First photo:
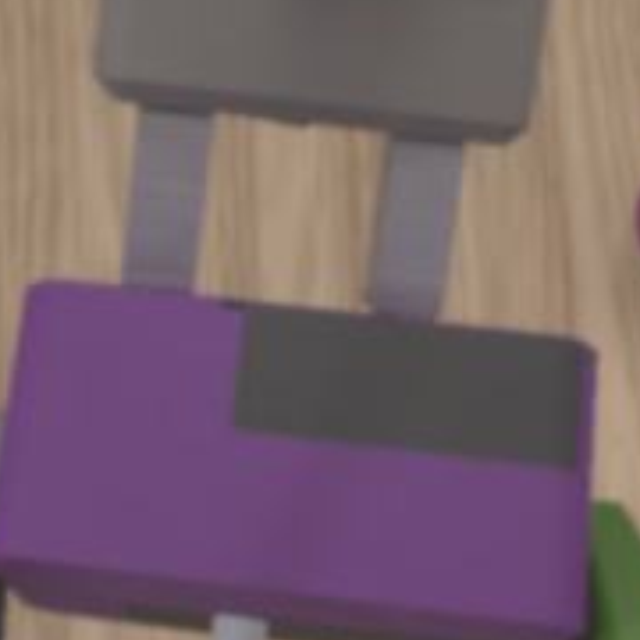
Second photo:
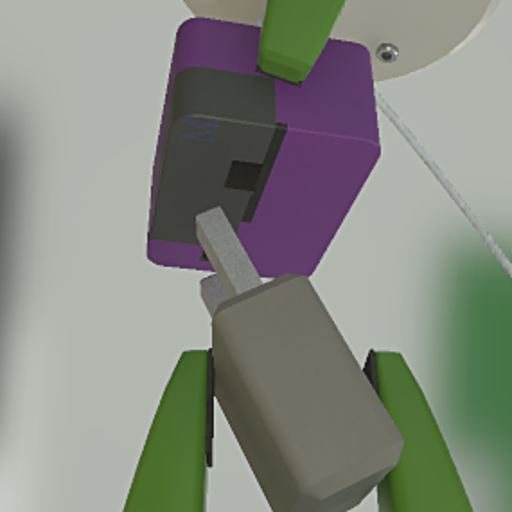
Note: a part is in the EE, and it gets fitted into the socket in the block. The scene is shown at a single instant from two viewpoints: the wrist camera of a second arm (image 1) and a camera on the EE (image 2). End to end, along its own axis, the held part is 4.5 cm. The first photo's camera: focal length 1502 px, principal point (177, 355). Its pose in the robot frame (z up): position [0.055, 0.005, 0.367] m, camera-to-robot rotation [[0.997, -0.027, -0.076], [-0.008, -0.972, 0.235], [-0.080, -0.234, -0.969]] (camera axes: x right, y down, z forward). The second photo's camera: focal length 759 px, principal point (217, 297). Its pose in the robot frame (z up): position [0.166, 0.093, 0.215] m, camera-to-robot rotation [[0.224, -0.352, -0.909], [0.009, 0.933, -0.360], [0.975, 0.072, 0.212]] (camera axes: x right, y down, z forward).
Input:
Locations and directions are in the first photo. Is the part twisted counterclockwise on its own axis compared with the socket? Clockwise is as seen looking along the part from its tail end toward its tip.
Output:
Yes

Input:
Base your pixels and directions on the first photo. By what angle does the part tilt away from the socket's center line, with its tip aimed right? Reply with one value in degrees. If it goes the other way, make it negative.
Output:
-0.8

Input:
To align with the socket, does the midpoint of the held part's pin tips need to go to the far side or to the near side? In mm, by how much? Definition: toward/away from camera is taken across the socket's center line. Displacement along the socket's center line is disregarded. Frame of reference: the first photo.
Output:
Near side, 3.6 mm

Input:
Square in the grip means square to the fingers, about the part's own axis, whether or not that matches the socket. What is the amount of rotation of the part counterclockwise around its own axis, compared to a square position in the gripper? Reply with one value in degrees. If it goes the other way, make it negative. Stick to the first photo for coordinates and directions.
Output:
-1.1

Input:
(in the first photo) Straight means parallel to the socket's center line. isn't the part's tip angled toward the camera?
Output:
no

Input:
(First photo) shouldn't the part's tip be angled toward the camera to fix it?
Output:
yes
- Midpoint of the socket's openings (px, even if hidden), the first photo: (269, 376)
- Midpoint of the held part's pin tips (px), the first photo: (279, 302)
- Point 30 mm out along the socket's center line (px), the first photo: (307, 57)
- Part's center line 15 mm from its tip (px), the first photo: (301, 130)
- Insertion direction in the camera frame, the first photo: [-0.13, 0.95, -0.28]
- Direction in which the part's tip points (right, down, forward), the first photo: [-0.12, 0.98, 0.18]
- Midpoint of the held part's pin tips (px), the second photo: (208, 253)
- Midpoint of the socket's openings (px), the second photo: (229, 217)
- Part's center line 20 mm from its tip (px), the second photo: (262, 355)
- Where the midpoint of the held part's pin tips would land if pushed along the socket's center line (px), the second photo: (209, 214)
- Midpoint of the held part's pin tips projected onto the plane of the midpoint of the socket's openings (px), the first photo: (269, 388)
